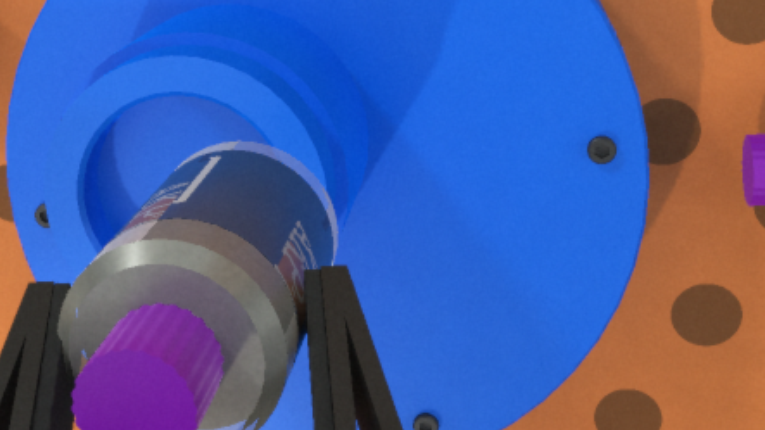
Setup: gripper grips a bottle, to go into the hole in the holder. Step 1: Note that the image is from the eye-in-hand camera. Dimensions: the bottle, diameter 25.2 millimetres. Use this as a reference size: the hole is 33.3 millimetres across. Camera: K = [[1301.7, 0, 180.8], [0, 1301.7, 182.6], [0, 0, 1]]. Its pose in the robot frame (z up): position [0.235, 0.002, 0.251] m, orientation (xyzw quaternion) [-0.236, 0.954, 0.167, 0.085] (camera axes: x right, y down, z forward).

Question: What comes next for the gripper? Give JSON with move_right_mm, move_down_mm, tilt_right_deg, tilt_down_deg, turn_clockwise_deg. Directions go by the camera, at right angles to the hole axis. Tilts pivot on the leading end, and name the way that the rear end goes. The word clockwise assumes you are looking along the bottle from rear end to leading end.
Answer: {"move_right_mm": -15.4, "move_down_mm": 4.8, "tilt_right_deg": 0, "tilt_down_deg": 0, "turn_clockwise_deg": 0}

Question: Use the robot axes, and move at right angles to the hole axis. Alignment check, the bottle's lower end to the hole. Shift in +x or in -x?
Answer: +x

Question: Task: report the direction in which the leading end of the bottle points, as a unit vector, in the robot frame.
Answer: [0.00, 0.00, -1.00]

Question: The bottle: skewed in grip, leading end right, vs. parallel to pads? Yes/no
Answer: Yes

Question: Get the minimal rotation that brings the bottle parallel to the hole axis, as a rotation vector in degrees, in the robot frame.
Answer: [0, 0, 0]

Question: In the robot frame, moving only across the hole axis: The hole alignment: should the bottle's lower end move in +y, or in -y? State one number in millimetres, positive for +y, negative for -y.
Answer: 11.0

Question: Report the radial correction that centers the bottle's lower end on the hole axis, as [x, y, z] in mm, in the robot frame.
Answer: [11.7, 11.0, 0.0]
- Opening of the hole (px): (182, 200)
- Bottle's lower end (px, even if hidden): (247, 226)
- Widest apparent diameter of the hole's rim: 210 px
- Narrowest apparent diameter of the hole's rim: 194 px
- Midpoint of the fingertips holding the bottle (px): (190, 307)
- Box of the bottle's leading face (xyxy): [173, 152, 324, 298]
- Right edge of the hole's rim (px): (286, 207)
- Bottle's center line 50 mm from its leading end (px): (152, 380)
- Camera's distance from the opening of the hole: 20.6 cm
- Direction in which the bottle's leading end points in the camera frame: [0.24, -0.28, 0.93]
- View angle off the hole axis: 22°
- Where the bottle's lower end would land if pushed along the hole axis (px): (278, 177)
